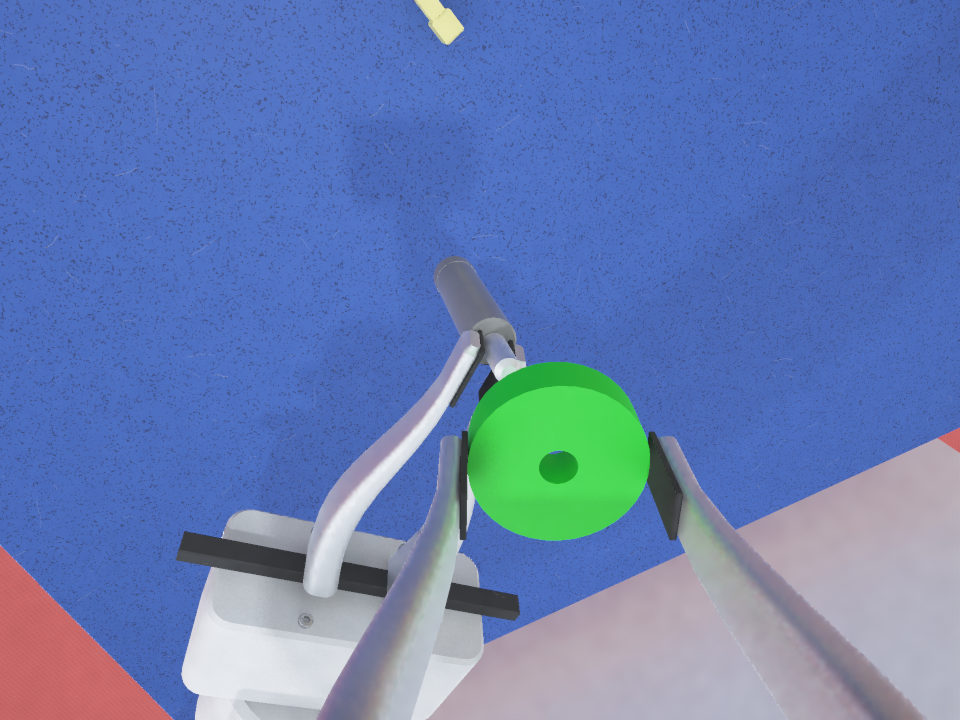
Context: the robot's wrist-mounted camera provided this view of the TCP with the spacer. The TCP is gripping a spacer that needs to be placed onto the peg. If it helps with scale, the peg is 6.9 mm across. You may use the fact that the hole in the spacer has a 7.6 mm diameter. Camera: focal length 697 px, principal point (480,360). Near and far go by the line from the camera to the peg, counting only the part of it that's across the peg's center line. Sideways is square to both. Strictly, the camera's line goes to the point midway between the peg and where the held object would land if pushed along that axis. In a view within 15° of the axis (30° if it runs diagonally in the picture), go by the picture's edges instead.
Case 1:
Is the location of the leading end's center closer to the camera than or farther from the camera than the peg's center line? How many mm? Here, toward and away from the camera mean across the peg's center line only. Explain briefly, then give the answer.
Leading end at (552,438), peg at (509,373)
Gap along the axis ≈ 31.6 mm
Pushed straight on, it lands at (514,372)
Its miss has a component of 2.2 px farther from the camera
Scale that way ≈ 3.55 px/mm
Offset = 2.2 / 3.55 = 0.6 mm
So: Farther, 0.6 mm

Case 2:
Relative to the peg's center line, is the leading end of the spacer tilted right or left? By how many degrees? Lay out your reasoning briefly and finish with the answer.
Leading end at (552,438)
10 mm back along its center line: (558,465)
If it were straight, that would be at (568,464)
The difference has a component of 9.1 px left
At about 5.19 px/mm, that's 9.1 / 5.19 = 1.8 mm
Its back end leans asin(1.8 / 10) = 10° that way, so its leading end points right
So: Right, 10 degrees

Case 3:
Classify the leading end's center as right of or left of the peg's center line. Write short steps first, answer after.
Leading end at (552,438), peg at (509,373)
Gap along the axis ≈ 31.6 mm
Pushed straight on, it lands at (514,372)
Its miss has a component of 4.8 px right
Scale that way ≈ 4.07 px/mm
Offset = 4.8 / 4.07 = 1.2 mm
So: Right

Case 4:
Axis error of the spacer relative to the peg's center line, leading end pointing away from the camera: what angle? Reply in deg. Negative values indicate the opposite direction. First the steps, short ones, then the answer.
Leading end at (552,438)
10 mm back along its center line: (558,465)
If it were straight, that would be at (568,464)
The difference has a component of 4.0 px closer to the camera
At about 4.16 px/mm, that's 4.0 / 4.16 = 1.0 mm
Its back end leans asin(1.0 / 10) = 6° that way, so its leading end points farther from the camera
So: 6

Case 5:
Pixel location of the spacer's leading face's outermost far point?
(587,500)

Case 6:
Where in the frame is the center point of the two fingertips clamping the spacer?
(556,452)

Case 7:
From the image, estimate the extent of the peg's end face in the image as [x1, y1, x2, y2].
[501, 365, 517, 380]

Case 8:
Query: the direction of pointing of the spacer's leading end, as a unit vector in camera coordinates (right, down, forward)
[0.00, -0.42, 0.91]

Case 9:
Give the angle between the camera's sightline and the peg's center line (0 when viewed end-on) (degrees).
29 degrees

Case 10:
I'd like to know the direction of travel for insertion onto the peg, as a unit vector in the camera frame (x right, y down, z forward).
[-0.21, -0.41, 0.89]

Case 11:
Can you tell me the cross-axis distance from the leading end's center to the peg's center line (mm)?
1.3 mm
